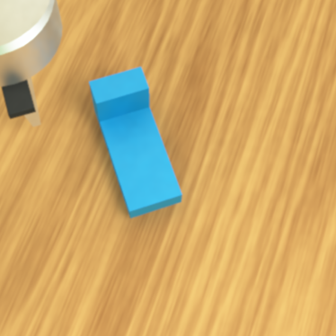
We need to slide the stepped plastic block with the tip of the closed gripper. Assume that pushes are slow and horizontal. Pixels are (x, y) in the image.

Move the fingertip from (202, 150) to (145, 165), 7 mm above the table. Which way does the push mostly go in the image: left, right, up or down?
left

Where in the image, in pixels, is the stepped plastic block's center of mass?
(132, 135)

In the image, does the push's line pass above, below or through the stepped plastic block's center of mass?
Below it

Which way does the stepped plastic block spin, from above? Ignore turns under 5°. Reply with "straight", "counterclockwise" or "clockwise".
clockwise
